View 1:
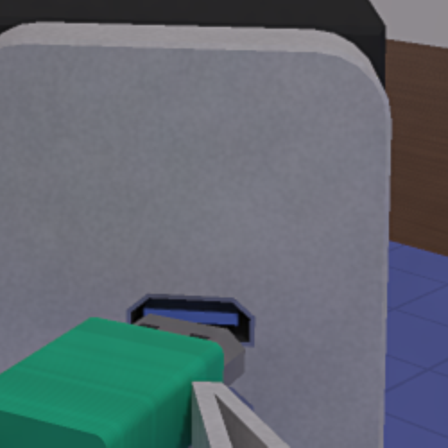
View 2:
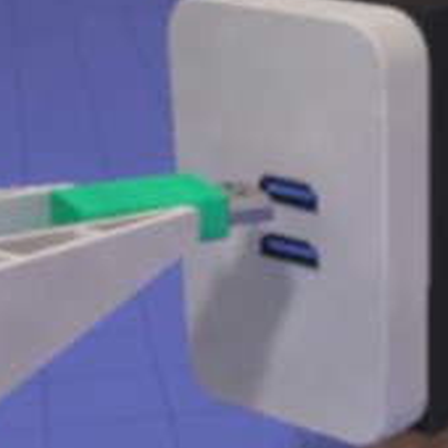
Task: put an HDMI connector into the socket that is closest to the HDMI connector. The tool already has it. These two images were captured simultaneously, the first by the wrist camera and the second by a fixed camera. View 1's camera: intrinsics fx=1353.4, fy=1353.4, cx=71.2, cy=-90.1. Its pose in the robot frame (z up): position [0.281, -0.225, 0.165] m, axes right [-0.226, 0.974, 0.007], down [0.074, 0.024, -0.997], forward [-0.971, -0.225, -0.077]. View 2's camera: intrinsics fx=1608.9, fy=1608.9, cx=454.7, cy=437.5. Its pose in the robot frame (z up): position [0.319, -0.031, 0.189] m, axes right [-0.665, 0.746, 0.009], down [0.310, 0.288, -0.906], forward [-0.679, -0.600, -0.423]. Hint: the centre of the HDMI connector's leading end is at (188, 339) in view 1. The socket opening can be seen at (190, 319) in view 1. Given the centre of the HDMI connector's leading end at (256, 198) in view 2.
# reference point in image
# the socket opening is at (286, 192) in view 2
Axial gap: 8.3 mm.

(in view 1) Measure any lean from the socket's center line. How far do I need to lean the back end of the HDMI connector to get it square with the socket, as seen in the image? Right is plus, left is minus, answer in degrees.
21.9°

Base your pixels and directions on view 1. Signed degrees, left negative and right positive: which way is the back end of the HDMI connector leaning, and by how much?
-21.9°

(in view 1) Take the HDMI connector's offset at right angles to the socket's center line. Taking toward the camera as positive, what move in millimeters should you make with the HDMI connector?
-0.8 mm

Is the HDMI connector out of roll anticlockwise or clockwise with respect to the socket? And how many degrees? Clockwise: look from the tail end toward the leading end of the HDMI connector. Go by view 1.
0.0 degrees
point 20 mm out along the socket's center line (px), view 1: (182, 390)
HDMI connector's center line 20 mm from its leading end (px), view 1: (107, 401)
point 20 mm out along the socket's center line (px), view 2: (211, 218)
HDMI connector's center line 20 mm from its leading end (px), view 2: (152, 212)
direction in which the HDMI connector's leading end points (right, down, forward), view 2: [0.85, -0.19, 0.50]
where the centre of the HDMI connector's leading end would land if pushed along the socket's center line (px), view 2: (287, 188)
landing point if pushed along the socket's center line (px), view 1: (191, 313)

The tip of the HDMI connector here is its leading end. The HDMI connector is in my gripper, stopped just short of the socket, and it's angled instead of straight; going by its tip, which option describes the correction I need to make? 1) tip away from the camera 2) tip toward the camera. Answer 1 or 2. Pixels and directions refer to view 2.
1

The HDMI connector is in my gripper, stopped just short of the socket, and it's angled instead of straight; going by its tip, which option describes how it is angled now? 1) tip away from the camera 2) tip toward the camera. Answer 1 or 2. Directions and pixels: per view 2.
2
